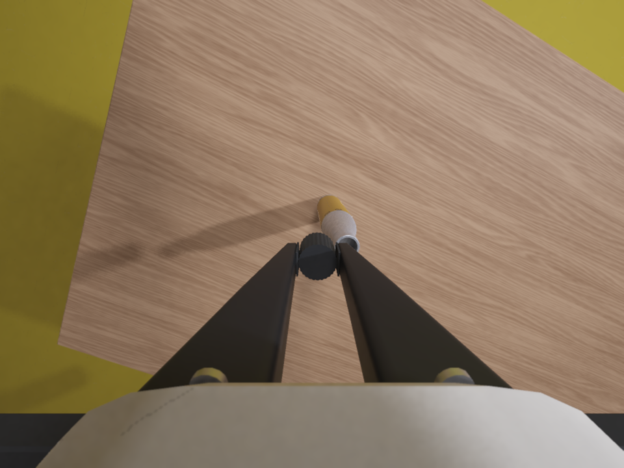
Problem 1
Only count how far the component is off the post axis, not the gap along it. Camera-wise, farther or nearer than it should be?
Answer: Nearer
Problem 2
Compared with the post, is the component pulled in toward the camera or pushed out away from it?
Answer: Pulled in
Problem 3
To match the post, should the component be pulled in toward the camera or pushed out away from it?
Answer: Pushed out
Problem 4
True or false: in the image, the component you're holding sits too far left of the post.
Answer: True
